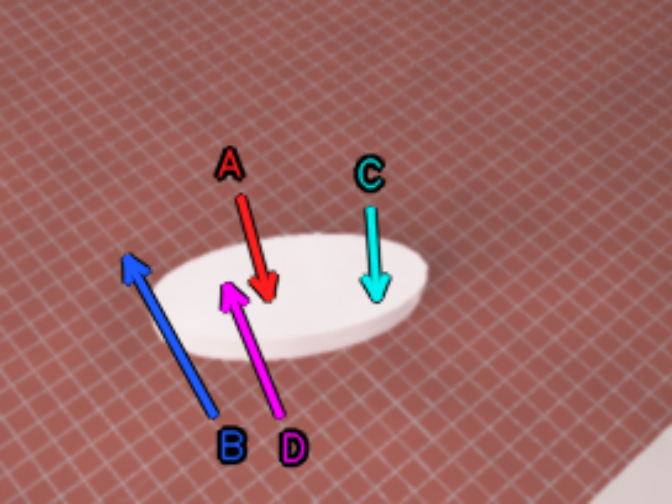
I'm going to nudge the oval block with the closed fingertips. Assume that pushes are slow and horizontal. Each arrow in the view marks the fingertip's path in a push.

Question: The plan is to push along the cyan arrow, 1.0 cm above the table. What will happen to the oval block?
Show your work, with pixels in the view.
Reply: The push goes from (370, 209) to (376, 297).
In the view, it goes mostly down.
The center of mass is at (289, 296).
The push's line passes right of the center of mass.
Pushing down, right of the center of mass, turns it clockwise.
Answer: It slides, and turns clockwise by about 25° (seen from above).
